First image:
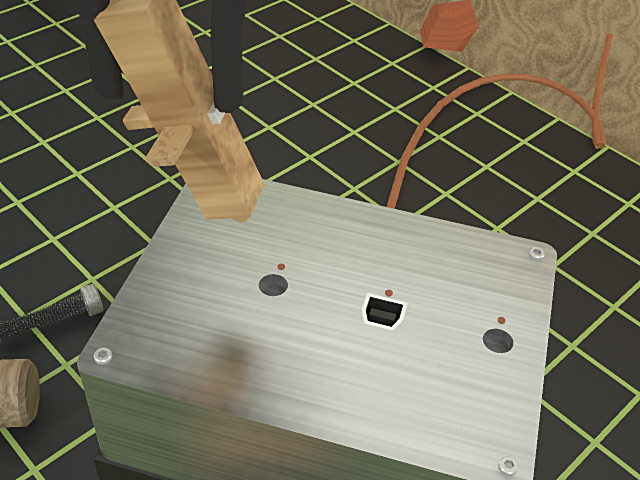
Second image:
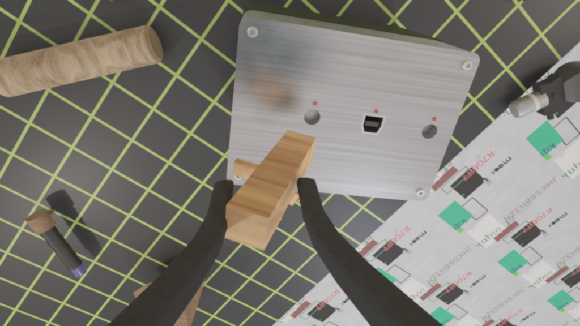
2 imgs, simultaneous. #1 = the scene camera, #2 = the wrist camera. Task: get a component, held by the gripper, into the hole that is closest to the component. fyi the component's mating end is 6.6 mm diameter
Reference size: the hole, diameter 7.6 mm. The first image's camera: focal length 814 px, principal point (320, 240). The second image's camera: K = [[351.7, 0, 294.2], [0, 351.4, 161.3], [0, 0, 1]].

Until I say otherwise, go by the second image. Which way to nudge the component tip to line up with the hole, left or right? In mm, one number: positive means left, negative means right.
-6.9
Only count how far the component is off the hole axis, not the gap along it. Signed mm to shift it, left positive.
-6.9 mm
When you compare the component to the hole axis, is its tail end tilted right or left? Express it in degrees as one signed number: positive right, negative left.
-20
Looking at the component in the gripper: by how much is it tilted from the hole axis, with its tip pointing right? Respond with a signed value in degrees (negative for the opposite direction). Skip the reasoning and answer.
20
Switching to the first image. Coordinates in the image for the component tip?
(244, 218)
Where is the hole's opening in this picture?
(273, 285)
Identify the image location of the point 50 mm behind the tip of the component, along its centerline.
(148, 34)
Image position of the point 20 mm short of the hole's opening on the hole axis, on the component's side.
(273, 229)
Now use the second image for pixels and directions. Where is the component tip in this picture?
(302, 141)
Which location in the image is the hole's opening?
(312, 117)
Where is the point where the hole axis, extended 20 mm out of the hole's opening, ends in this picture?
(318, 133)
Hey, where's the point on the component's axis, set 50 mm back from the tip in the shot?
(256, 211)
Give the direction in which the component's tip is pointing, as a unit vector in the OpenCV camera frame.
[0.28, -0.44, 0.86]
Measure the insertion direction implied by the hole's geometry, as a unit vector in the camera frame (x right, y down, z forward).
[-0.09, -0.45, 0.89]
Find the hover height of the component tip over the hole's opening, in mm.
23.9 mm
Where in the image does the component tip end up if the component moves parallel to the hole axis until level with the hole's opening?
(297, 120)
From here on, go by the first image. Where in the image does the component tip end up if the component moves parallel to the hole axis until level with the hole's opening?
(245, 285)
